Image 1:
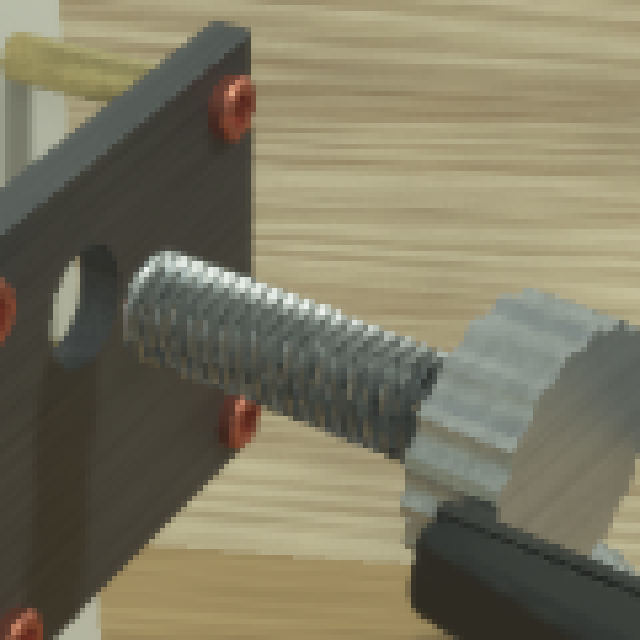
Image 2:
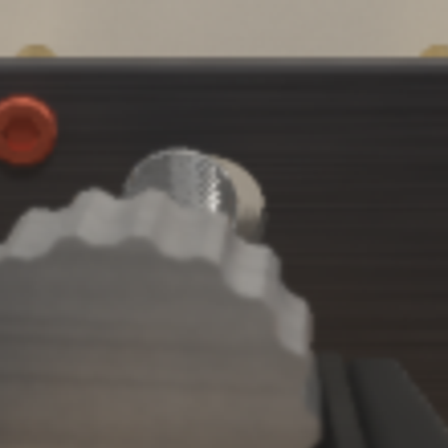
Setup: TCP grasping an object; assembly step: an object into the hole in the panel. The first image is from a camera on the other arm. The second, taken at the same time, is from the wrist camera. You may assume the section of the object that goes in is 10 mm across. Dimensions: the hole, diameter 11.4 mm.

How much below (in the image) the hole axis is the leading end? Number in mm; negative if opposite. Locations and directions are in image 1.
-2.0

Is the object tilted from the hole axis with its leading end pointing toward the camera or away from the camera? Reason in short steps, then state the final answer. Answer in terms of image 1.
If it were straight, the object would be seen about 63° from end-on
It's seen about 57° from end-on
Its back end leans 63 - 57 = 6° toward the camera, so its leading end points away from the camera
=> Away

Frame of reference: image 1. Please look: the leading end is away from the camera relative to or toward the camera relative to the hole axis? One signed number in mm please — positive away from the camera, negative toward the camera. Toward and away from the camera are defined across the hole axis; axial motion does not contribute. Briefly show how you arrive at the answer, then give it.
Image 1: leading end at (154,303), hole at (86,307)
Image 2: leading end at (181,203), hole at (202,217)
Let g be the gap along the axis, d the offset away from image 1's camera, and s the offset downward in image 1
s ≈ -2.0 mm
In image 1 it looks 5.6 mm out along the axis: 0.88 g + 0.48 d = 5.6
In image 2 it looks -1.6 mm across the axis (right is positive): 0.71 d - 0.71 s = -1.6
Solving: g = 8.7 mm, d = -4.3 mm
=> -4.3

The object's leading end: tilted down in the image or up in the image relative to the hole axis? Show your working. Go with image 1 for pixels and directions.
Leading end at (154,303)
30 mm back along its center line: (445,416)
If it were straight, that would be at (469,391)
The difference has a component of 31.1 px down in the image
At about 12.43 px/mm, that's 31.1 / 12.43 = 2.5 mm
Its back end leans asin(2.5 / 30) = 5° that way, so its leading end points up in the image
=> Up
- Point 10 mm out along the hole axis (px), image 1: (182,335)
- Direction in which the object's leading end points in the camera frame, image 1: [-0.78, -0.37, 0.51]
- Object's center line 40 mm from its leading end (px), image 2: (117,411)
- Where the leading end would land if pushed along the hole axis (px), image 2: (177,173)
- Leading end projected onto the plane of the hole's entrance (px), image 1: (69,279)

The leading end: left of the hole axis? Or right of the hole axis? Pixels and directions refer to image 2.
Left
